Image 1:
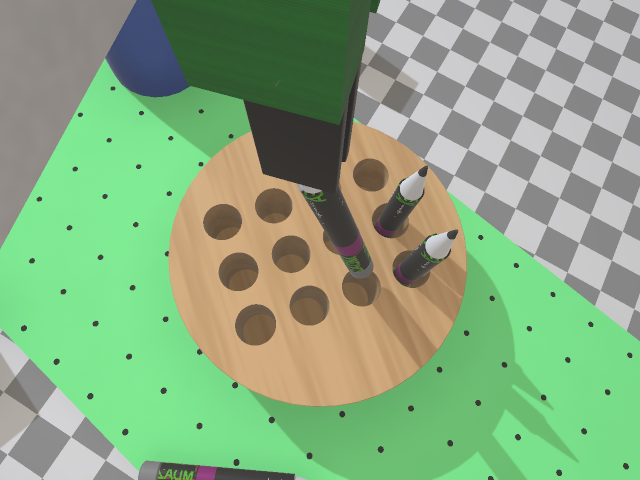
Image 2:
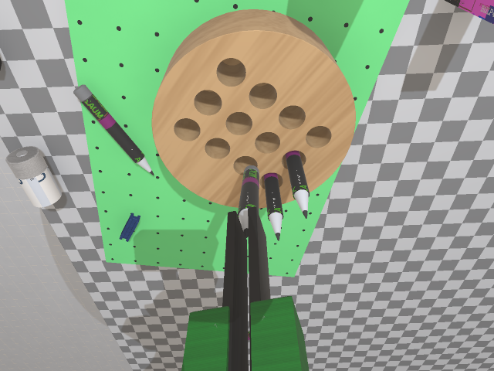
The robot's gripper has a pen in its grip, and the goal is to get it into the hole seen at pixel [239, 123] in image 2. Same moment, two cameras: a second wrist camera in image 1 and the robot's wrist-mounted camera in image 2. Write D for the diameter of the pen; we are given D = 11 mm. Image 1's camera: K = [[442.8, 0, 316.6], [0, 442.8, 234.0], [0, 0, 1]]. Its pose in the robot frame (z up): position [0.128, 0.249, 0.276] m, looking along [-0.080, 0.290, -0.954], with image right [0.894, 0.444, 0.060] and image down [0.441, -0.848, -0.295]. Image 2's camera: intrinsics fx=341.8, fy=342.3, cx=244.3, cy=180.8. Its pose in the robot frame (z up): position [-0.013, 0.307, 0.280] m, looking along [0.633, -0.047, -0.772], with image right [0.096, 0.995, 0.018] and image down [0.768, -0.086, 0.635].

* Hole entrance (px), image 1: (291, 253)
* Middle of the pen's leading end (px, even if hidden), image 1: (361, 267)
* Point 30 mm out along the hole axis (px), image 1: (291, 235)
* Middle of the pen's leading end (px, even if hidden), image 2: (251, 172)
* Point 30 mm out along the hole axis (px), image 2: (239, 148)
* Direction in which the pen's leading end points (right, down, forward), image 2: [0.04, -0.33, 0.94]
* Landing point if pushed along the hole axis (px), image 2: (250, 160)
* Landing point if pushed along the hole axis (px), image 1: (357, 274)

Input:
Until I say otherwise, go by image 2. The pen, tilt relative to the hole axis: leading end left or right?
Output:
Right

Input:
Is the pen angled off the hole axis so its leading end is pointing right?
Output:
Yes

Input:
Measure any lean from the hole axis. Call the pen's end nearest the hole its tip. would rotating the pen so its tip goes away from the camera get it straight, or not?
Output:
no

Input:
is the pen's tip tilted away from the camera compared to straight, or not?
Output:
yes

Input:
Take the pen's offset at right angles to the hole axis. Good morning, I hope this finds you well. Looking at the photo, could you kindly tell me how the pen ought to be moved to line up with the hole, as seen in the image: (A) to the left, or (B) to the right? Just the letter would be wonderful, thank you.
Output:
A

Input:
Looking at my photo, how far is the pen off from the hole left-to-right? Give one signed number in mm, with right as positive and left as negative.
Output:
+7.5 mm

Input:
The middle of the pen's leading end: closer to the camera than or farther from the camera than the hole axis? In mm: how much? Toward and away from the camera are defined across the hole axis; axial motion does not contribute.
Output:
31.3 mm farther

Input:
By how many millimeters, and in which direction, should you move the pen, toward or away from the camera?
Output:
31.3 mm toward the camera

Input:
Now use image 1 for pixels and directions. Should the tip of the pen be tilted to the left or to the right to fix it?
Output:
The tip should be tilted to the left.

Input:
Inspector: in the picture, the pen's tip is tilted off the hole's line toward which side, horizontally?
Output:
Right

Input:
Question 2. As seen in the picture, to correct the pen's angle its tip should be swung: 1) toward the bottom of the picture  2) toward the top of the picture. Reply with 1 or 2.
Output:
2

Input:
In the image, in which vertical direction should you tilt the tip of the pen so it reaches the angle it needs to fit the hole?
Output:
Up
